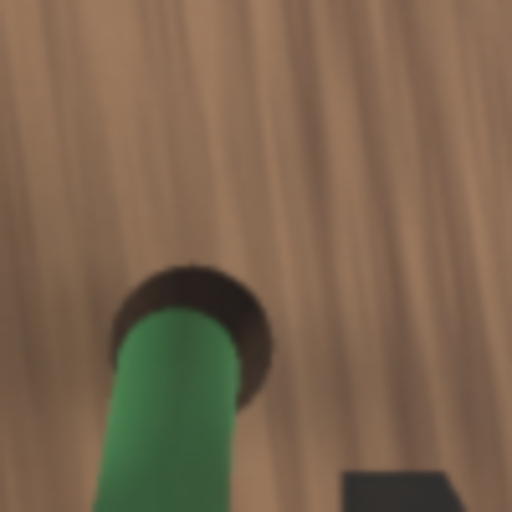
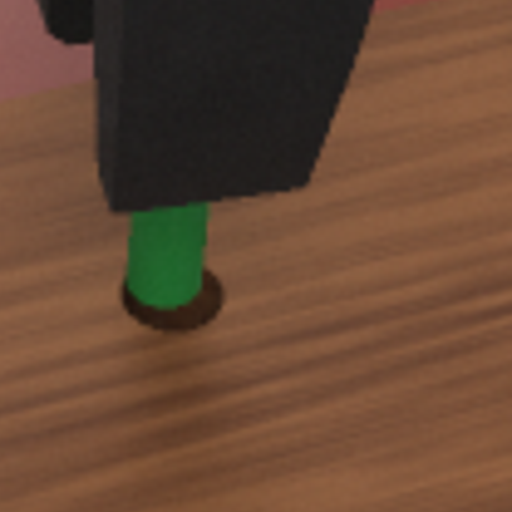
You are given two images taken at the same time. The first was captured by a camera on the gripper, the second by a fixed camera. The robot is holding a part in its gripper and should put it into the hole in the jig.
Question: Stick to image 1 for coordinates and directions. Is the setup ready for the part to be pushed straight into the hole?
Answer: Yes. It's lined up and straight, so guide it straight in.
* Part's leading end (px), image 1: (177, 369)
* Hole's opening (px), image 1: (191, 346)
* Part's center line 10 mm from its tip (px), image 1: (163, 487)
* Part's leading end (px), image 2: (163, 280)
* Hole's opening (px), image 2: (172, 294)
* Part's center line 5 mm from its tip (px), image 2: (168, 232)
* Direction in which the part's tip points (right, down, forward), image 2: [-0.04, 0.72, 0.69]
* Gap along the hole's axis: 1.0 mm
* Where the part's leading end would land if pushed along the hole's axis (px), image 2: (162, 289)
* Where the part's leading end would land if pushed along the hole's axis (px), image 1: (179, 358)
